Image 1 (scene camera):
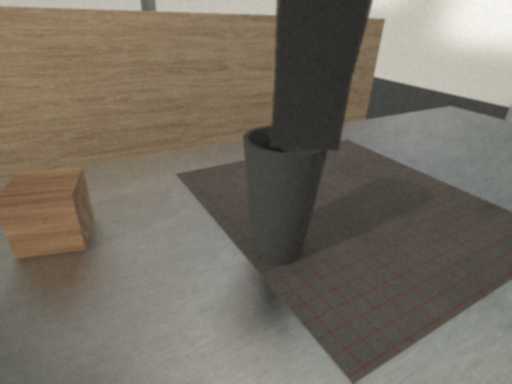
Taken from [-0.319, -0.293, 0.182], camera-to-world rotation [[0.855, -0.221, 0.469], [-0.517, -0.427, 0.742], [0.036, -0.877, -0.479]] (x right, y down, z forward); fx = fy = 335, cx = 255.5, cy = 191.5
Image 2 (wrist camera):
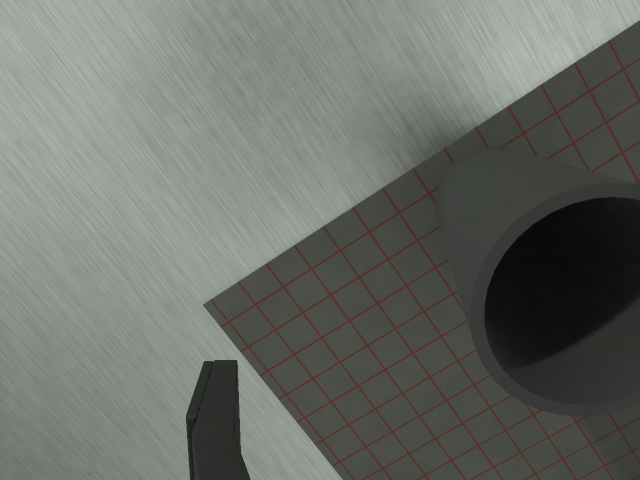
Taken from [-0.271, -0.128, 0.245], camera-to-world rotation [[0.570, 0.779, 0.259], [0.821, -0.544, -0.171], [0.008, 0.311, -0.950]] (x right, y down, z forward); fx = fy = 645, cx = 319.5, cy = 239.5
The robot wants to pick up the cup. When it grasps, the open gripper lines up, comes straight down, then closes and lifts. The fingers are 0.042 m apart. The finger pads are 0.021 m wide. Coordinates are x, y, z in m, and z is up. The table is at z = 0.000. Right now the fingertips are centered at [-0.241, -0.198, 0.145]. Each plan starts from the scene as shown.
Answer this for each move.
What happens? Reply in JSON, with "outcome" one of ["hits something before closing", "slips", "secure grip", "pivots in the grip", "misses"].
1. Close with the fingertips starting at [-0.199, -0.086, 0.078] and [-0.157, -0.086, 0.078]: {"outcome": "hits something before closing"}
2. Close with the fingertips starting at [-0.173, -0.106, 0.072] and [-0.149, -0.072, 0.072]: {"outcome": "secure grip"}
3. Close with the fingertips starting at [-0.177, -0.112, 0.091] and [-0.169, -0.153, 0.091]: {"outcome": "secure grip"}
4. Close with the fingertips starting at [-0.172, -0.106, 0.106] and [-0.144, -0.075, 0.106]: {"outcome": "misses"}
